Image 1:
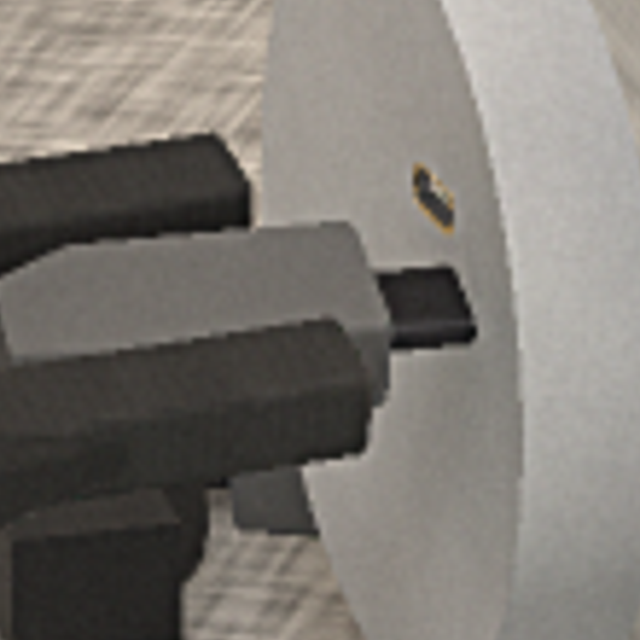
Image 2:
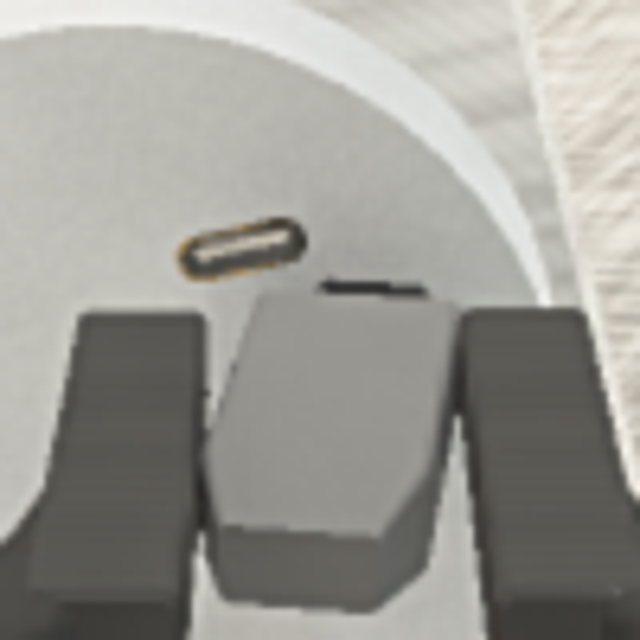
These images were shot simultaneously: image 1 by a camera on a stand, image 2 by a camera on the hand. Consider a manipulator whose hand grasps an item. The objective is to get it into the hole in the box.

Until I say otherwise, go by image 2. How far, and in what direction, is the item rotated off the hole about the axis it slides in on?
15 degrees clockwise

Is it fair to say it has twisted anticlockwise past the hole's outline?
No

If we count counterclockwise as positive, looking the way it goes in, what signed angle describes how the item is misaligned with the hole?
-15°

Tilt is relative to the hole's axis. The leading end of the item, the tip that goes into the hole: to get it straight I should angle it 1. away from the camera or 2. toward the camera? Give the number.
1

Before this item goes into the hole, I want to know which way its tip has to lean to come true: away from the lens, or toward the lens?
Away from the lens

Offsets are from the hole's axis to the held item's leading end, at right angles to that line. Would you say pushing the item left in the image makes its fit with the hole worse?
No

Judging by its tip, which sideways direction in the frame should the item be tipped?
Left

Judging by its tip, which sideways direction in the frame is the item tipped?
Right

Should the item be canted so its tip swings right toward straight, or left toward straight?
Left

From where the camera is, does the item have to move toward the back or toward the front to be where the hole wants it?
front
